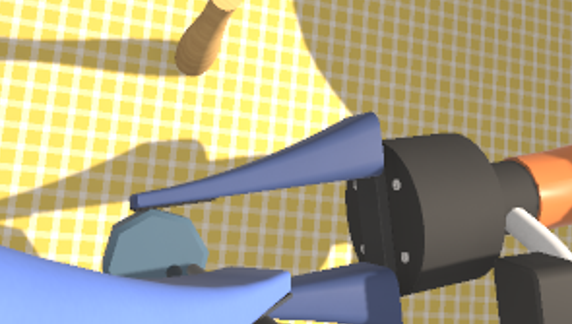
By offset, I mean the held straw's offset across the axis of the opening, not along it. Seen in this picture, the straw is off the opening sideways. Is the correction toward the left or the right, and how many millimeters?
Toward the left, 7 mm
